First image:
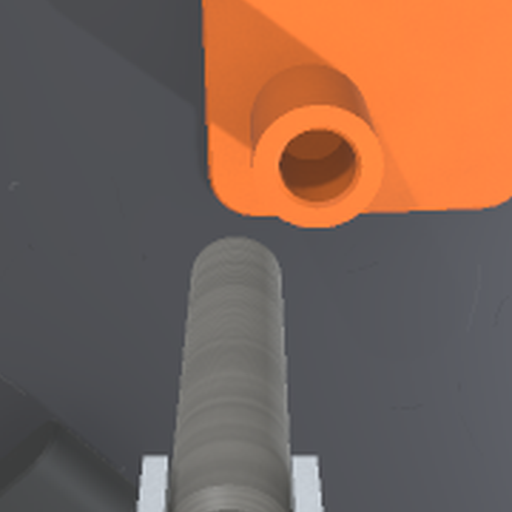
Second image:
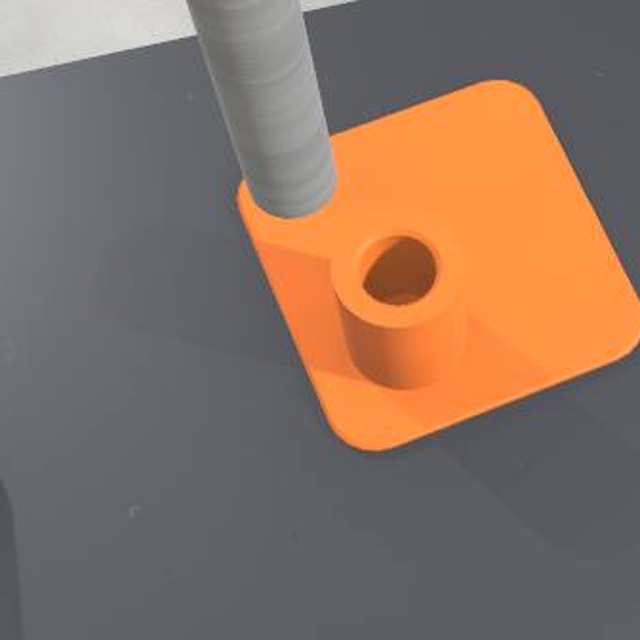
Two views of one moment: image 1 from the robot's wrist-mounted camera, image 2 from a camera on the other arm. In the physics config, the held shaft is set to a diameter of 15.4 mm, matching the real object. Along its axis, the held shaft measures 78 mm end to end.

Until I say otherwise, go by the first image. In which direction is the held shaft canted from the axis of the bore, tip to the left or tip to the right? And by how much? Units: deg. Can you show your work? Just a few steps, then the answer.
Tip at (236, 272)
50 mm back along its center line: (232, 424)
If it were straight, that would be at (238, 426)
The difference has a component of 5.4 px to the left
At about 7.27 px/mm, that's 5.4 / 7.27 = 0.7 mm
Its tail end leans asin(0.7 / 50) = 1° that way, so its tip points to the right
=> right, 1°

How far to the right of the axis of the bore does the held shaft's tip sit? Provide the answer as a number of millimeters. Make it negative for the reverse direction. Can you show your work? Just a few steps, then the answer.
Tip at (236, 272), bore at (318, 167)
Gap along the axis ≈ 44.3 mm
Pushed straight in, it lands at (235, 180)
Its miss has a component of 83.6 px to the left
Scale that way ≈ 4.89 px/mm
Offset = 83.6 / 4.89 = 17.1 mm
=> -17.1

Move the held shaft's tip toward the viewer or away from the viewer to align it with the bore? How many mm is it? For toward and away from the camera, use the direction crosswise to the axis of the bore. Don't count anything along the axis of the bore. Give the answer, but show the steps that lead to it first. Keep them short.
The first image: tip at (236, 272), bore at (318, 167)
The second image: tip at (293, 185), bore at (397, 267)
Let g be the gap along the axis, d the offset away from the first image's camera, and s the offset to the right in the first image
s ≈ -17.1 mm
In the first image it looks 15.4 mm out along the axis: 0.36 g + 0.93 d + 0.09 s = 15.4
In the second image it looks 15.7 mm out along the axis: 0.49 g - 0.82 d + 0.29 s = 15.7
Solving: g = 44.1 mm, d = 1.1 mm
=> toward, 1.1 mm
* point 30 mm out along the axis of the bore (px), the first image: (328, 225)
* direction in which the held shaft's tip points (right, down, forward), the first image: [0.02, -0.28, 0.96]
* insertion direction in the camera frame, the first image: [0.00, -0.28, 0.96]
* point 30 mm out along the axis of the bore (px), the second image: (386, 186)
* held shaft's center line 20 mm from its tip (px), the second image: (275, 116)
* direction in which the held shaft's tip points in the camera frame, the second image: [0.00, 0.31, 0.95]
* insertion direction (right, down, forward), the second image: [-0.01, 0.31, 0.95]
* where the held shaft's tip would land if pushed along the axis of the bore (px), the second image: (323, 306)

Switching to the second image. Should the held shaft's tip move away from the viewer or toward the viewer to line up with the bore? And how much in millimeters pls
away, 5.9 mm

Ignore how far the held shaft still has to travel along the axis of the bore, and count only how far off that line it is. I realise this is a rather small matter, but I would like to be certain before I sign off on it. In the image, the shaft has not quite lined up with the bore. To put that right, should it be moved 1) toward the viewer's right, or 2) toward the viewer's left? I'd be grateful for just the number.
1
